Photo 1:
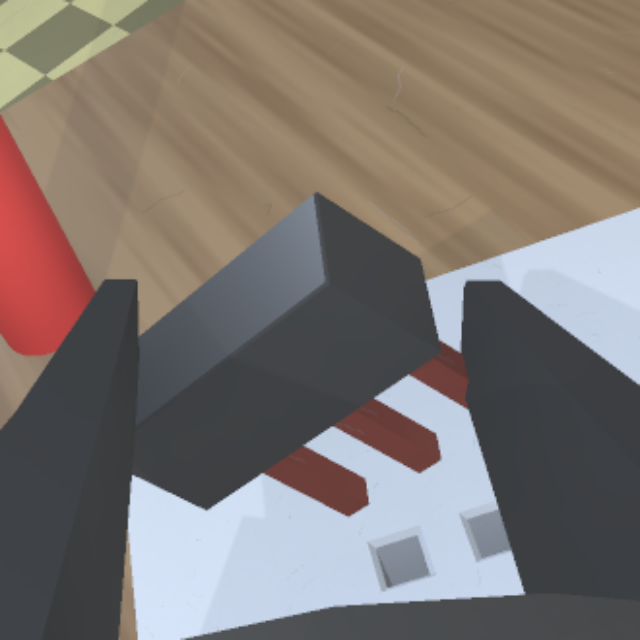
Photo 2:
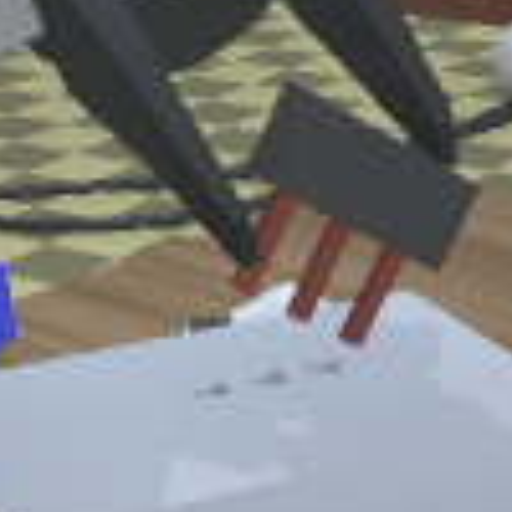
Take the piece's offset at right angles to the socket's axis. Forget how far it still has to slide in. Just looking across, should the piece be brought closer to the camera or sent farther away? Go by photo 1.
closer
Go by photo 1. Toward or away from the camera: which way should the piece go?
Toward the camera
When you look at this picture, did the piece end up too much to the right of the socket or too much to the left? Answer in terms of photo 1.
left
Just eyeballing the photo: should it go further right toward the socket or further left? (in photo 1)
It should go further right.
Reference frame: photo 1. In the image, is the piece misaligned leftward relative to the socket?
Yes
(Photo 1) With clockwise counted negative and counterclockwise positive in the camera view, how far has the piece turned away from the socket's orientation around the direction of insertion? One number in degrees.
-8°
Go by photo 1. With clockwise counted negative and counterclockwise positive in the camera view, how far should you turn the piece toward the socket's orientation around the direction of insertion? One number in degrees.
+8°
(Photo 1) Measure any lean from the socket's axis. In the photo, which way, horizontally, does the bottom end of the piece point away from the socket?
Right
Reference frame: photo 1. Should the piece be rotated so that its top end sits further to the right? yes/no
yes
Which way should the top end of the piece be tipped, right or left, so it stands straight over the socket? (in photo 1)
It should be tipped right.
